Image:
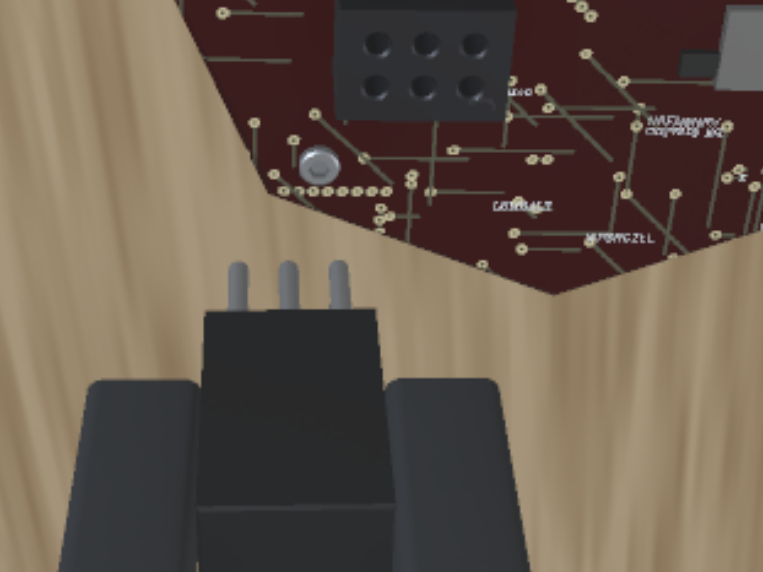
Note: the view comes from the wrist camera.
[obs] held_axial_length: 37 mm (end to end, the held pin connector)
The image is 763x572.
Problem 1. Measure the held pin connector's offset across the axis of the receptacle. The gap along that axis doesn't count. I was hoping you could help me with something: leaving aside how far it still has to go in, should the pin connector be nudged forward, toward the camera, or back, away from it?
forward
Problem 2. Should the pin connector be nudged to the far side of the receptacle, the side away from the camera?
No
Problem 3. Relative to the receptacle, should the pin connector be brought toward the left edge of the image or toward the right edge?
It should be brought toward the right edge.
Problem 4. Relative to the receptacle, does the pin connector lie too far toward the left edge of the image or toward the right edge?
It lies too far toward the left edge.
